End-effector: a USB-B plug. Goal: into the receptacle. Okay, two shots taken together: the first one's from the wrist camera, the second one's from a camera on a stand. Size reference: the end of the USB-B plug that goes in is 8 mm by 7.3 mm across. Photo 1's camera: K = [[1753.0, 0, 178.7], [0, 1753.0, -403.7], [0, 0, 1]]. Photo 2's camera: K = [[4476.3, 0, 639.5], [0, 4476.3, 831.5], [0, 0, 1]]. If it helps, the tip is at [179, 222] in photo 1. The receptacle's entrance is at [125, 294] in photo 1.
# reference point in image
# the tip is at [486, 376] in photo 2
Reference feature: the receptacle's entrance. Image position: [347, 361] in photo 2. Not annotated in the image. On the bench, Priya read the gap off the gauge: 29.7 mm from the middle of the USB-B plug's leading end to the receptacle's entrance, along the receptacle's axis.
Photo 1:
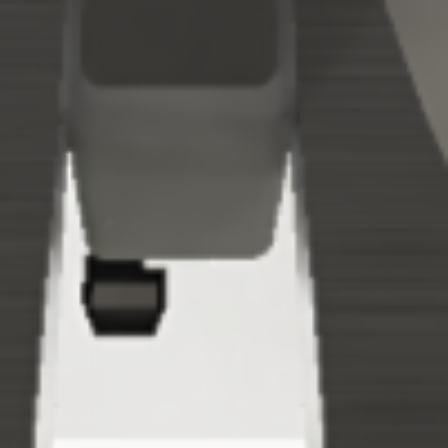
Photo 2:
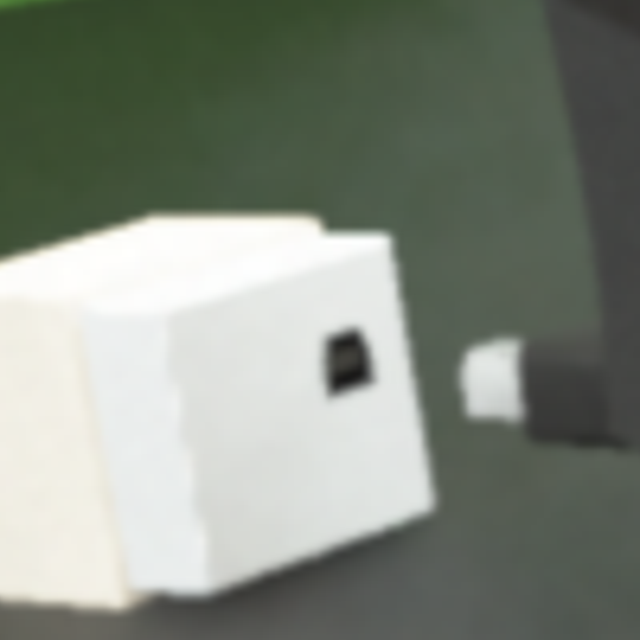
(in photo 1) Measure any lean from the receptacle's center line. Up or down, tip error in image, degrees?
Down 2°

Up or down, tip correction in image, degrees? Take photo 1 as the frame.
Up 2°

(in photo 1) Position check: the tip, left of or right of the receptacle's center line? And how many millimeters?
Right, 5 mm

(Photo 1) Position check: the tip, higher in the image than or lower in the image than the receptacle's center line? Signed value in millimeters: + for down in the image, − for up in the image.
0
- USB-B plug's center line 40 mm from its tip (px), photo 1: [179, 60]
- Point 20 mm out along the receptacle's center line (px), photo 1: [122, 249]
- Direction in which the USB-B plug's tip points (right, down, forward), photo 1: [0.00, 0.56, 0.83]
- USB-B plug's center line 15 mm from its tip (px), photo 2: [577, 382]
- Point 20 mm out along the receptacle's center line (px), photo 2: [458, 364]
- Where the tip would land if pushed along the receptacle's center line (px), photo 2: [318, 371]
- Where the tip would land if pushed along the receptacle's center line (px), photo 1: [175, 292]

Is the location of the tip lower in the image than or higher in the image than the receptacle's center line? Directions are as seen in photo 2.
Lower
